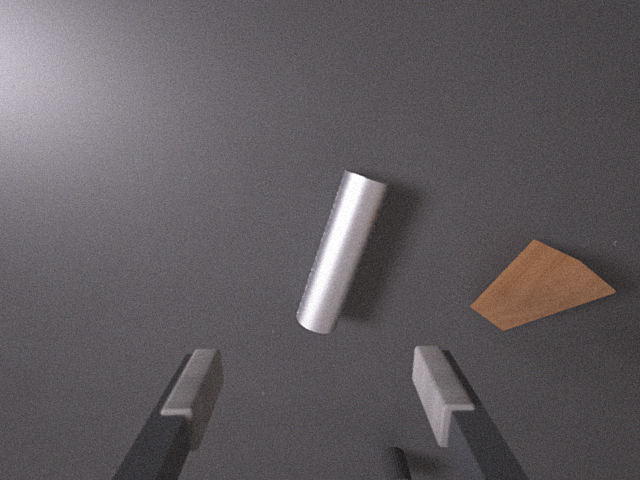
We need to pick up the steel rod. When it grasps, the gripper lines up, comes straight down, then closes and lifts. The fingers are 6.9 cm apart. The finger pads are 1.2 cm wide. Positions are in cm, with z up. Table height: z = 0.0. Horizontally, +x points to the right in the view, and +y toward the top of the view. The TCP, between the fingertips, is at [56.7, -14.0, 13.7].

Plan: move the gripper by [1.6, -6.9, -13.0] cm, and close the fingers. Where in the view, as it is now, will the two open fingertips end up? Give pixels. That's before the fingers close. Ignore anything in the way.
[293, 334] and [381, 333]

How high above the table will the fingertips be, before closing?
0.7 cm

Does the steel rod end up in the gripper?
No
